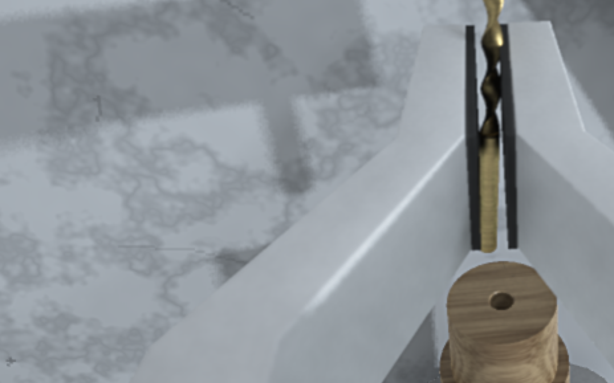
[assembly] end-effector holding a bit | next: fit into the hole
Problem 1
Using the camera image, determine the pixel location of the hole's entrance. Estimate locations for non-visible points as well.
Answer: [501, 300]

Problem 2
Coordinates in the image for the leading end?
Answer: [487, 247]

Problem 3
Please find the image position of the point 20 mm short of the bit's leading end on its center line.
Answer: [489, 148]

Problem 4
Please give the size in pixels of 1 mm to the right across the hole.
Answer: 6.1

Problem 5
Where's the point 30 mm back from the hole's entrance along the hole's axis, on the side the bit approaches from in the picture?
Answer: [495, 148]

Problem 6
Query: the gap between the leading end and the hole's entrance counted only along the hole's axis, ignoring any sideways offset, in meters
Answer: 0.0108 m

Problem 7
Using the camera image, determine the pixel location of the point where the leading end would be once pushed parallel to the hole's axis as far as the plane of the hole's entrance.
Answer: [489, 298]

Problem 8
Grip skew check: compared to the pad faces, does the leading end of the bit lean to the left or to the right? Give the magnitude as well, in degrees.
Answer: left, 3°

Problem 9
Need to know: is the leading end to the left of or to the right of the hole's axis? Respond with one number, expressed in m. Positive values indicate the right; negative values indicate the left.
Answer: -0.0019

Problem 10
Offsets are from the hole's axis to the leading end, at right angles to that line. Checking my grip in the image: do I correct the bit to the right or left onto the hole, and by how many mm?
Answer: Right, 1.9 mm

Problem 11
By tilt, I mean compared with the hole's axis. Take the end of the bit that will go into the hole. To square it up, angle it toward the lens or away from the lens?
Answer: Toward the lens

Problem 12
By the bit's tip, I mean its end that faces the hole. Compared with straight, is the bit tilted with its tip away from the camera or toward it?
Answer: It's tilted with its tip away from the camera.

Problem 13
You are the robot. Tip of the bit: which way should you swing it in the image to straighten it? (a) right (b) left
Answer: a

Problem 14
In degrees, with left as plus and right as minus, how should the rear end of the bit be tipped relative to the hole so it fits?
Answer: +3°
